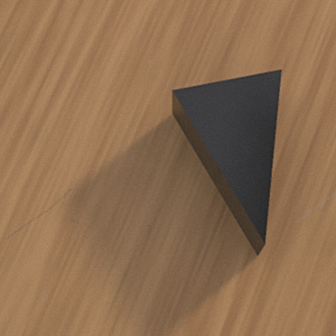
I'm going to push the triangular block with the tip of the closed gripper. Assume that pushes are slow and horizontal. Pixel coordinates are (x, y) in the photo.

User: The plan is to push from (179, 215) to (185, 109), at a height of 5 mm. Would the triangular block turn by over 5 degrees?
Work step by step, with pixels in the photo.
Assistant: In the photo, it goes mostly up.
The center of mass is at (236, 143). Projected to the push's height, it's at (235, 149).
The push's line passes left of the center of mass.
Pushing up, left of the center of mass, turns it clockwise.
Answer: Yes
